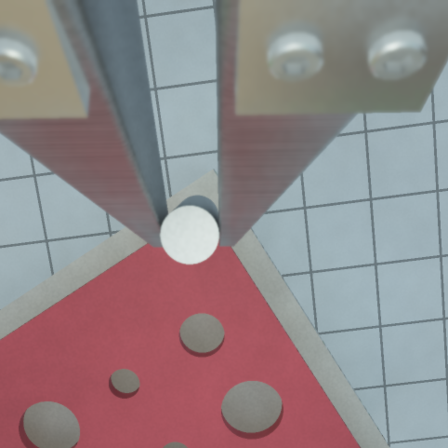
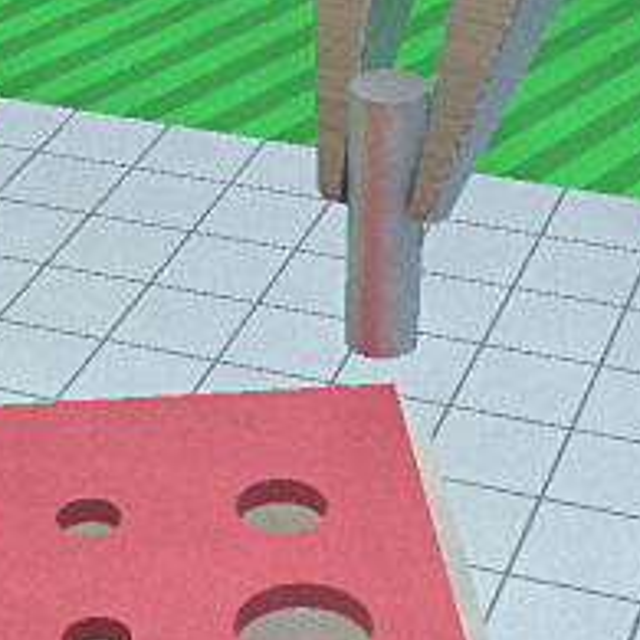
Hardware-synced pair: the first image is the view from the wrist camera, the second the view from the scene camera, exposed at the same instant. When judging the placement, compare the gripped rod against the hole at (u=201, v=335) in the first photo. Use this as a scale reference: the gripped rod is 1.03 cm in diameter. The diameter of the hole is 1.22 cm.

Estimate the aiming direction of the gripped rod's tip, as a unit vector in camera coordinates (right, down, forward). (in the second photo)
[0.01, 0.81, 0.58]

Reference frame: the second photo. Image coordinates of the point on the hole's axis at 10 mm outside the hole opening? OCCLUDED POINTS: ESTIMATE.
(281, 442)

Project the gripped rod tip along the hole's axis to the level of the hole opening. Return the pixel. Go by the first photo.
(198, 214)

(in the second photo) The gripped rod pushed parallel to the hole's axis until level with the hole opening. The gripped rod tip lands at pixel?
(379, 386)

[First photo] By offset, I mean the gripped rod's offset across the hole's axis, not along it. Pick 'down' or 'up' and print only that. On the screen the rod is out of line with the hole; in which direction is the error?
up

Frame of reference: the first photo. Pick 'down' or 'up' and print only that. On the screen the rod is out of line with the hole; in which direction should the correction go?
down

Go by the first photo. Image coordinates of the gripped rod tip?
(197, 216)

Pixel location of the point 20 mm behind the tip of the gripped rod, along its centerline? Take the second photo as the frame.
(385, 212)

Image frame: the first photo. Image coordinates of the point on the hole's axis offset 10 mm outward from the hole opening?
(200, 347)

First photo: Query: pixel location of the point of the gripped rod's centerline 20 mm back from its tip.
(194, 224)

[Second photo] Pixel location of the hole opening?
(281, 505)

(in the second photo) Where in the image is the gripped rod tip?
(381, 339)

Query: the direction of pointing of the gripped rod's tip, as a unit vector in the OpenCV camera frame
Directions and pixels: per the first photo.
[0.01, -0.19, 0.98]
